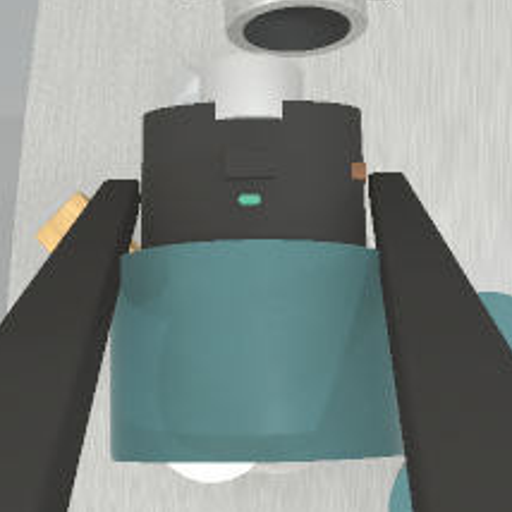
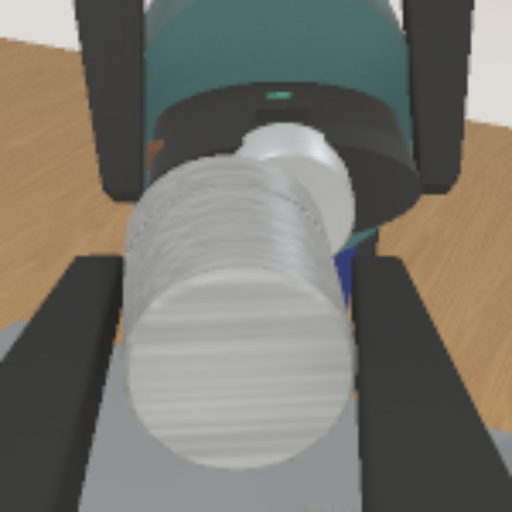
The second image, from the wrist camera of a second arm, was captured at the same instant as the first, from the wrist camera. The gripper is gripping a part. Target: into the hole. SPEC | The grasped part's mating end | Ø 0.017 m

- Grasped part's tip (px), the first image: (250, 71)
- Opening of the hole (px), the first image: (296, 30)
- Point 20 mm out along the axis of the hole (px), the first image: (304, 142)
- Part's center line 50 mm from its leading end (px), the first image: (256, 377)
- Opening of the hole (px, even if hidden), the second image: (225, 247)
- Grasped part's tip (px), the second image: (287, 215)
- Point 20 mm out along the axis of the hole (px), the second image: (218, 180)
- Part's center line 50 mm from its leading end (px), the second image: (272, 89)
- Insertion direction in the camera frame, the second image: [0.12, 0.35, -0.93]
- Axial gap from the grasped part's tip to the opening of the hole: 7.2 mm
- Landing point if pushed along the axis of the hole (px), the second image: (292, 240)
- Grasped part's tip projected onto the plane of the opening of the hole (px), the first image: (248, 31)
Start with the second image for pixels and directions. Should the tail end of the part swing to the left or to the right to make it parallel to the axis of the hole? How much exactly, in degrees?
Left, 2 deg
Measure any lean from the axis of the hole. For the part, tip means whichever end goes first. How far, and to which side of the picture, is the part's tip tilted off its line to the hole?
2° to the left
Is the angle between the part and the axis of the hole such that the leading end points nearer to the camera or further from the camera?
Nearer
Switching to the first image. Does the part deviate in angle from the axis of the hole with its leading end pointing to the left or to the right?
Right
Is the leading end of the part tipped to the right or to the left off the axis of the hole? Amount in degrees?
Right, 2 deg
